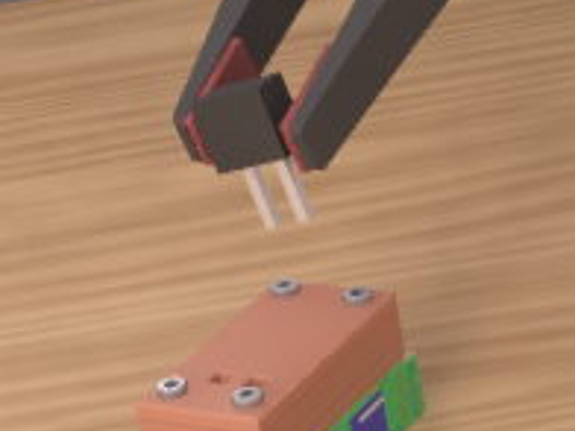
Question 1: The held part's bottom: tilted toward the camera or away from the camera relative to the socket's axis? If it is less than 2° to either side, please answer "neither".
toward
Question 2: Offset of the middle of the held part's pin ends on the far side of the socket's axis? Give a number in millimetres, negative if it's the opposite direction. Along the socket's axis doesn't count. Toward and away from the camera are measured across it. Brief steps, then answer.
Bottom at [290, 222], socket at [238, 379]
Gap along the axis ≈ 24.6 mm
Pushed straight in, it lands at [310, 333]
Its miss has a component of 31.3 px away from the camera
Scale that way ≈ 2.26 px/mm
Offset = 31.3 / 2.26 = 13.8 mm
So: 13.8
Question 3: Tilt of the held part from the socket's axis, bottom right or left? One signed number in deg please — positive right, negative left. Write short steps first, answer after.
Bottom at [290, 222]
20 mm back along its center line: [252, 130]
If it were straight, that would be at [273, 129]
The difference has a component of 21.5 px left
At about 5.16 px/mm, that's 21.5 / 5.16 = 4.2 mm
Its top leans asin(4.2 / 20) = 12° that way, so its bottom points right
So: 12
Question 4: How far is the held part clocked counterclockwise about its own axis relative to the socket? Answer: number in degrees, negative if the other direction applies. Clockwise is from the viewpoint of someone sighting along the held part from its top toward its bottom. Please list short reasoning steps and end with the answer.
Across its bottom, its midline runs from [269, 227] to [311, 217]
Matched to the socket, that would run from [270, 226] to [311, 218]
So it's rolled about 1° counterclockwise
So: 1
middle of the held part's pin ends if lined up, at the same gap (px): [216, 266]
